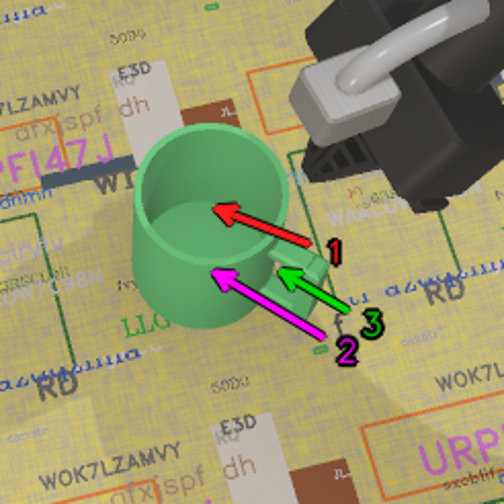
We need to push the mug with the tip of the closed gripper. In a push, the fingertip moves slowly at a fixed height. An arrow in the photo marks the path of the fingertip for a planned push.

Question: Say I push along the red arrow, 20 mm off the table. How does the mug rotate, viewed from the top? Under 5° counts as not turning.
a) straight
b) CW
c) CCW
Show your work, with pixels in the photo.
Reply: The push goes from (307, 243) to (217, 209).
In the photo, it goes mostly left.
The center of mass is at (216, 240). Projected to the push's height, it's at (214, 254).
The push's line passes above the center of mass.
Pushing left, above the center of mass, turns it counterclockwise.
Answer: c
